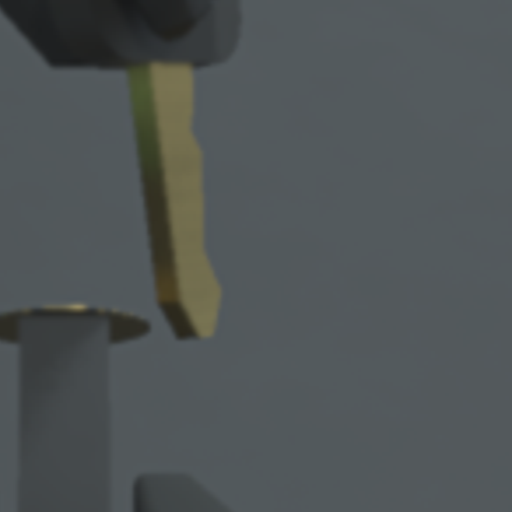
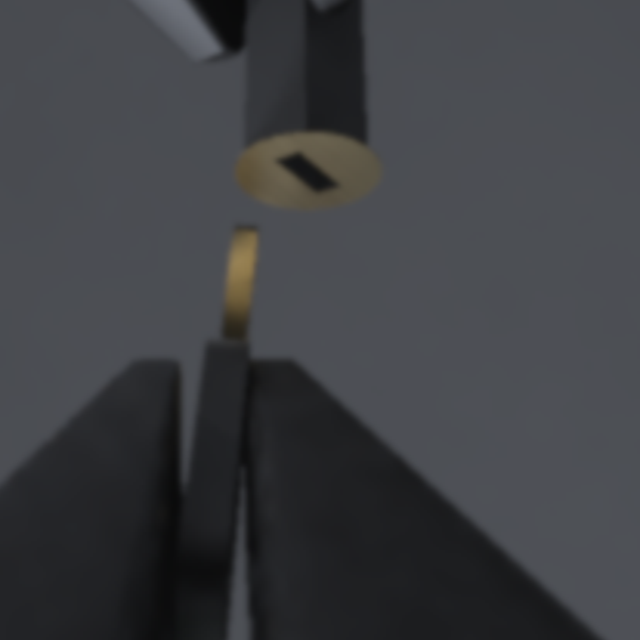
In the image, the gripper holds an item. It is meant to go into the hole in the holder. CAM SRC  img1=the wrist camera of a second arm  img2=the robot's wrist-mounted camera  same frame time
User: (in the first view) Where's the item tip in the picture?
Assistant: (195, 337)
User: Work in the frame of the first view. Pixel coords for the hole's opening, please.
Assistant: (64, 328)
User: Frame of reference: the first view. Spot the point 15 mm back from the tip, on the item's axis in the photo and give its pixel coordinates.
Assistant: (168, 132)
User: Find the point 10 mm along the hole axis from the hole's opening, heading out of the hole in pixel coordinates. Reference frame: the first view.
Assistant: (64, 191)
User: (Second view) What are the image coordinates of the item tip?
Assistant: (247, 233)
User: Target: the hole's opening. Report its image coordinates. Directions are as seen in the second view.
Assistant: (308, 172)
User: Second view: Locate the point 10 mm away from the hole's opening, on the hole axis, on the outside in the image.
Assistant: (309, 282)
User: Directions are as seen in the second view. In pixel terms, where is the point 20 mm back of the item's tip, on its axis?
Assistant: (226, 410)
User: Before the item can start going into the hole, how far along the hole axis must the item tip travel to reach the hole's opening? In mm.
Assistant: 0.5 mm
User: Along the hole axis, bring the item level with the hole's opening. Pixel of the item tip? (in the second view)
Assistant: (247, 228)
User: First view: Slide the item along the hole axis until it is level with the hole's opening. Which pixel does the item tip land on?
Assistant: (195, 344)
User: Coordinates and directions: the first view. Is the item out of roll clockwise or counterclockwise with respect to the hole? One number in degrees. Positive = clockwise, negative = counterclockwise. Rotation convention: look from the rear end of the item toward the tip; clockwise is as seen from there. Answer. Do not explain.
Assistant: 36
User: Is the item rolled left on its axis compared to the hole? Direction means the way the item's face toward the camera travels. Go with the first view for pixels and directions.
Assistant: Yes
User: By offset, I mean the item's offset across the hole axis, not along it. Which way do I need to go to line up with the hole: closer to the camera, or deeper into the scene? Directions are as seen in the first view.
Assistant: Closer to the camera.
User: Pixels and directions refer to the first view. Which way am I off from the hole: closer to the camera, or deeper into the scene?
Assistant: Deeper into the scene.
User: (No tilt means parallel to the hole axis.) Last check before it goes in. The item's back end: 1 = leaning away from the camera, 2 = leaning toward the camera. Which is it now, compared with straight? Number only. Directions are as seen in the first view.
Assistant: 2
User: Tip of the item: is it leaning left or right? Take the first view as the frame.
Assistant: Right.
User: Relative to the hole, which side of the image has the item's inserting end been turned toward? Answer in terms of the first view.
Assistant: Right
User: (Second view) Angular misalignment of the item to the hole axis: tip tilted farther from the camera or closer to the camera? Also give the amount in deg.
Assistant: 19° farther
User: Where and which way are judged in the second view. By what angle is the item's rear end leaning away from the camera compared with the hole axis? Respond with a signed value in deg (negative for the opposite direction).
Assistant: -19
